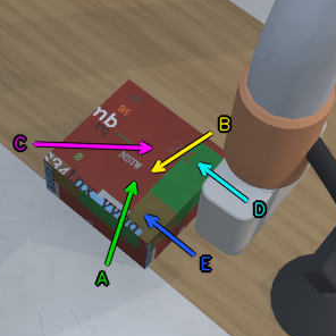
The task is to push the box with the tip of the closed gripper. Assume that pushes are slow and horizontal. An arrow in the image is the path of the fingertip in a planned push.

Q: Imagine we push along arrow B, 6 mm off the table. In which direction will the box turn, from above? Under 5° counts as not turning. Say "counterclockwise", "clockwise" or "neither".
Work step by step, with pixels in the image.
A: The push goes from (210, 133) to (153, 170).
In the image, it goes mostly left.
The center of mass is at (136, 172). Projected to the push's height, it's at (136, 183).
The push's line passes through the center of mass.
Pushing left, through the center of mass, slides it with almost no turn.
Answer: neither
